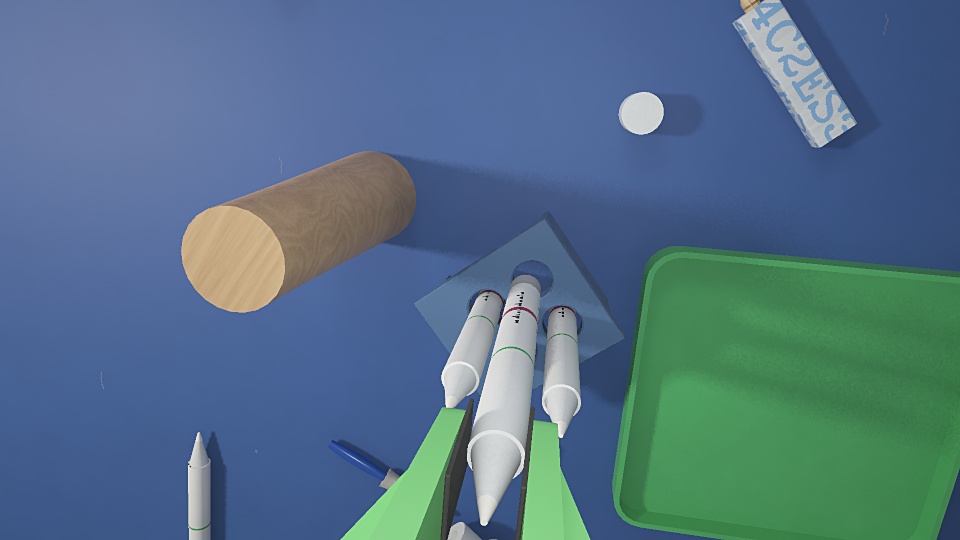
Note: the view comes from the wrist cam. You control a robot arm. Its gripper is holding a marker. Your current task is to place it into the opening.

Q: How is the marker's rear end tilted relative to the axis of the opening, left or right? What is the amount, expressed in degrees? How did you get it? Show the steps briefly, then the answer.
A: Leading end at x=525, y=288
50 mm back along its center line: x=516, y=341
If it were straight, that would be at x=514, y=341
The difference has a component of 2.0 px right
At about 3.63 px/mm, that's 2.0 / 3.63 = 0.6 mm
Its rear end leans asin(0.6 / 50) = 1° that way, so its leading end points left
Answer: Right, 1 degree
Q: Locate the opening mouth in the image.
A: x=532, y=281
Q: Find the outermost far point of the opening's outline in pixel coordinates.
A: x=528, y=299
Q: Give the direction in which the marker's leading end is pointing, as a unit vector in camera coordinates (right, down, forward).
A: [0.13, -0.26, 0.96]
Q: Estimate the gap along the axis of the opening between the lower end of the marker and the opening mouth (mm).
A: 14.3 mm
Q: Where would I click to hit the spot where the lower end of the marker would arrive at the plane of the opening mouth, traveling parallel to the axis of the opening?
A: x=528, y=277
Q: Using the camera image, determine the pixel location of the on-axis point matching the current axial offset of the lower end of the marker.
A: x=530, y=292
